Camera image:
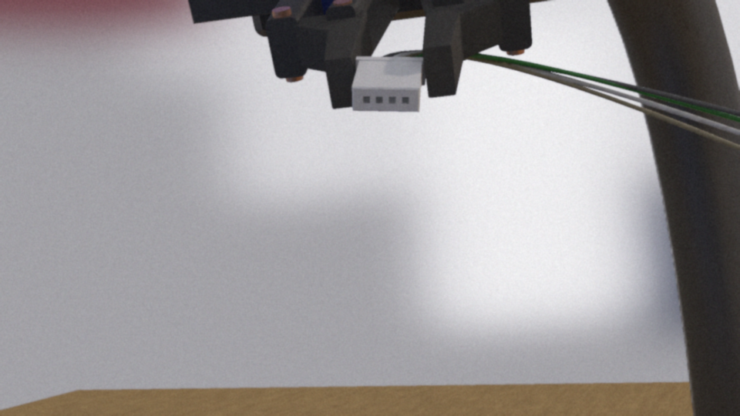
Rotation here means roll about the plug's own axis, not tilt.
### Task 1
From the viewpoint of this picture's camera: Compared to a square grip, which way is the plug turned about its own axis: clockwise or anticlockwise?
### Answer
Clockwise
